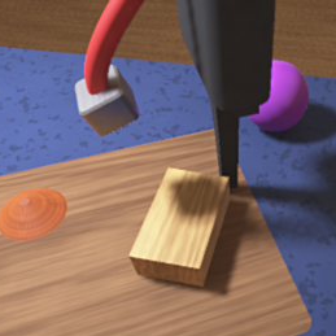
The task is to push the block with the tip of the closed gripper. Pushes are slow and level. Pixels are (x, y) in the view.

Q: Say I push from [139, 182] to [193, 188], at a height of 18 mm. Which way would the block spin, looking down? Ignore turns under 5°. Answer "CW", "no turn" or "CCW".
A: CW
